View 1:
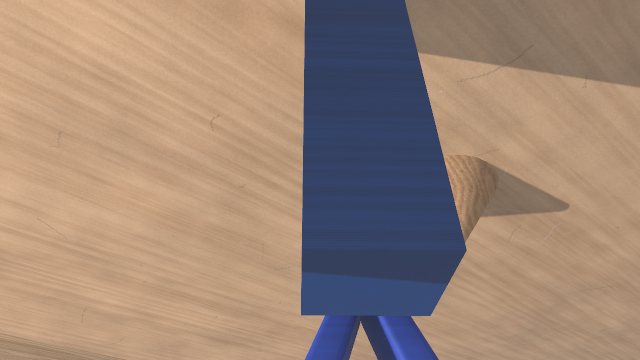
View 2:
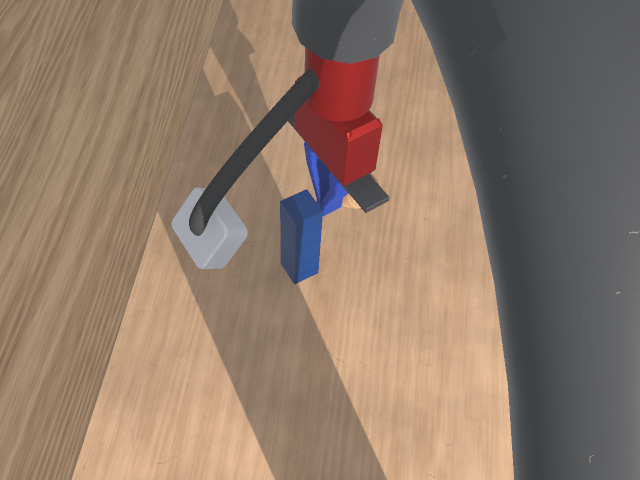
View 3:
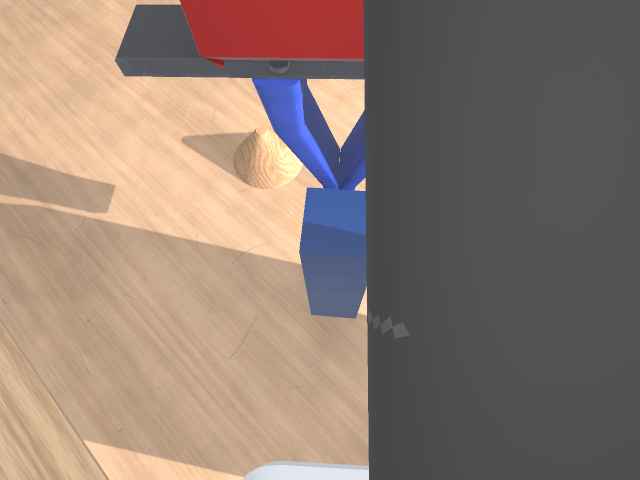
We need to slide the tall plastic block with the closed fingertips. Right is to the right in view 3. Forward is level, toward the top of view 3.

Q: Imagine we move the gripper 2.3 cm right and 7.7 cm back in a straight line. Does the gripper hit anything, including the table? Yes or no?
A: Yes
